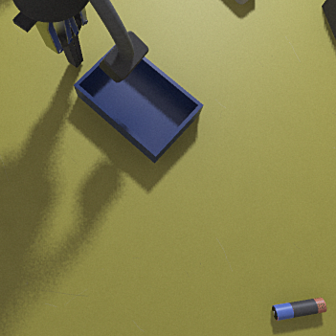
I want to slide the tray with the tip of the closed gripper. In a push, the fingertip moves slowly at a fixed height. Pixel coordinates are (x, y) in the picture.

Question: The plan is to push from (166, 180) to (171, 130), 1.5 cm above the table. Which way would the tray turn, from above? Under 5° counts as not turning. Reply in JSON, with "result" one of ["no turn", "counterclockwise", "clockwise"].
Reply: {"result": "counterclockwise"}
